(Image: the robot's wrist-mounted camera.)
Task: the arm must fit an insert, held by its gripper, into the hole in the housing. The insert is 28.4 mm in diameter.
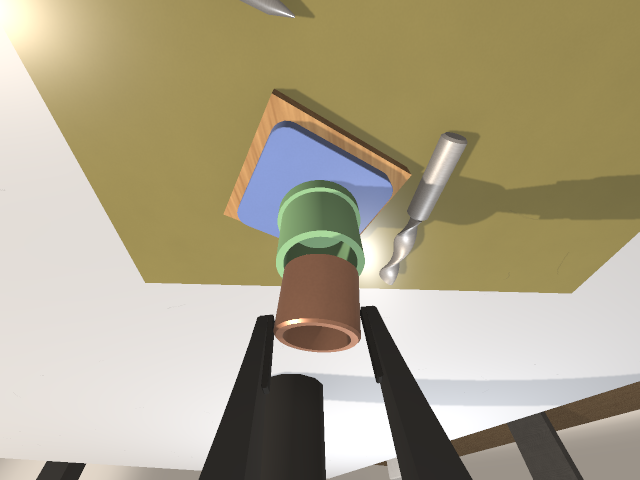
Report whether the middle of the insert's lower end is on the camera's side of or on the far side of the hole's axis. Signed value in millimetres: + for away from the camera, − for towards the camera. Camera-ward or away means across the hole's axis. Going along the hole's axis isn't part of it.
-4.3
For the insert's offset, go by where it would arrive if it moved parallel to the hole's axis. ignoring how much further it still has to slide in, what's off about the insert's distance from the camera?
it's too close
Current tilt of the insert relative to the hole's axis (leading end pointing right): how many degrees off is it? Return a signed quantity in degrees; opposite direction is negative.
+5
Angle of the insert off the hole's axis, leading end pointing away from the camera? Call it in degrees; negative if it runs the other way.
-9
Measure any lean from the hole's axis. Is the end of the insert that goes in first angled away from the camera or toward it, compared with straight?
toward
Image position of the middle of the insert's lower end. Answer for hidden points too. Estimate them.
(321, 276)
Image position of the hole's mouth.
(320, 265)
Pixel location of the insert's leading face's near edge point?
(319, 253)
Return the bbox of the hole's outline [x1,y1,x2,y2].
[283, 236, 357, 288]
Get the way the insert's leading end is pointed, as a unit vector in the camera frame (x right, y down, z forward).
[0.06, -0.77, 0.64]
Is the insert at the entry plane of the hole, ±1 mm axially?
no
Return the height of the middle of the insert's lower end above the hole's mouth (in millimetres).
9.9 mm
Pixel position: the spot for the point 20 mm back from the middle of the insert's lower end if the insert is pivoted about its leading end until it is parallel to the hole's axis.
(322, 323)
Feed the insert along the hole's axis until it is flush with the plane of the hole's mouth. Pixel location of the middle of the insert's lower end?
(320, 257)
